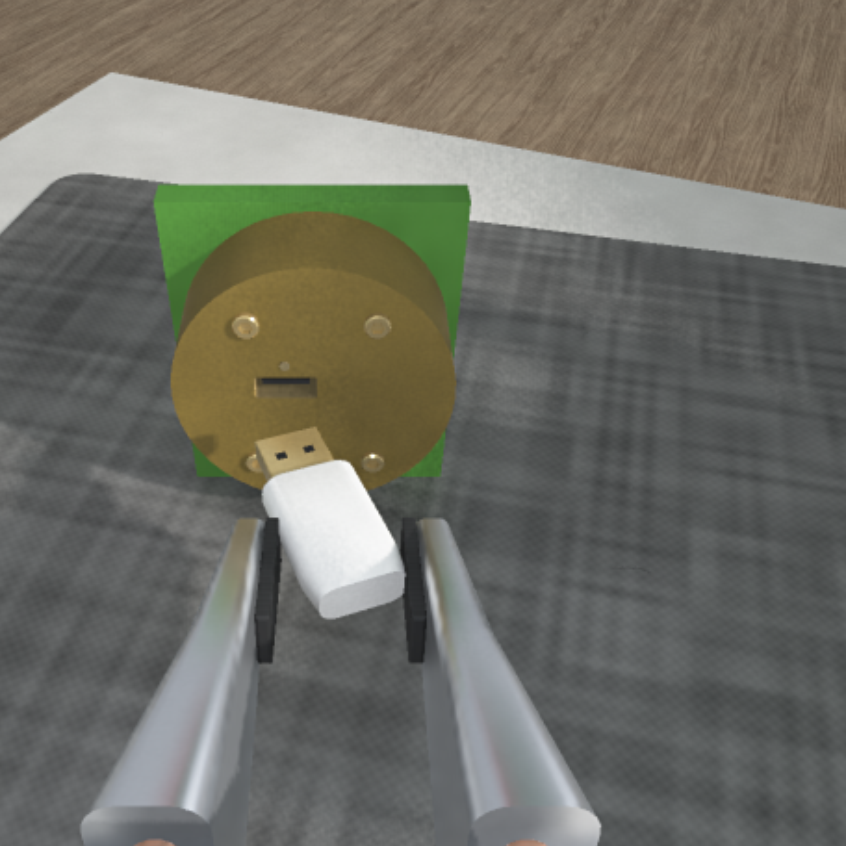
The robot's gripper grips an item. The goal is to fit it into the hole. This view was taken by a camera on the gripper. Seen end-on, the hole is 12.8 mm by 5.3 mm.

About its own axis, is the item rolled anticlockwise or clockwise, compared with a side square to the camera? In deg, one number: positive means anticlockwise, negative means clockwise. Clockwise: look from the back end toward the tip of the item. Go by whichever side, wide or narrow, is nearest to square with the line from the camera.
-18
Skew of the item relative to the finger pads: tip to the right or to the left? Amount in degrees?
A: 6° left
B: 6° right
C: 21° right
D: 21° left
D
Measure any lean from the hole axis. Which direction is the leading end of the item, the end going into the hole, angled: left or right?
left
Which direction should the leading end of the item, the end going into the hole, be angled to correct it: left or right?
right
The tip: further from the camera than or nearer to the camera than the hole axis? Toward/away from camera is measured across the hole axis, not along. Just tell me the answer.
nearer
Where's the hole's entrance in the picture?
(285, 387)
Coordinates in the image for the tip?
(285, 442)
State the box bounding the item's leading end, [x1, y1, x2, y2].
[254, 425, 316, 458]
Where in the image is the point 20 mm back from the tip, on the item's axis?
(322, 513)
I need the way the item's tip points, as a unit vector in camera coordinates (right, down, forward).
[-0.35, -0.70, 0.62]
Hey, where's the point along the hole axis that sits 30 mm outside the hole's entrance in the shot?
(279, 490)
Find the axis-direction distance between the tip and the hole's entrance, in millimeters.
18.3
